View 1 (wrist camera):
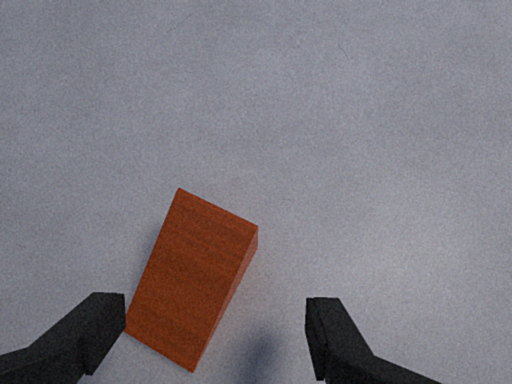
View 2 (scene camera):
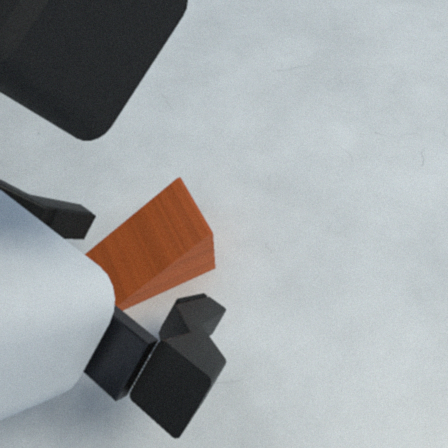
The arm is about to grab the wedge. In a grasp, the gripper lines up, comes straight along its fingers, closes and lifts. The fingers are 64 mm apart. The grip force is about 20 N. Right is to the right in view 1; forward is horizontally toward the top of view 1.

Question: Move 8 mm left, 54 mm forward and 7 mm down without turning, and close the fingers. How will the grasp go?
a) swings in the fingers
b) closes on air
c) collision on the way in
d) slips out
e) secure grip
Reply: d
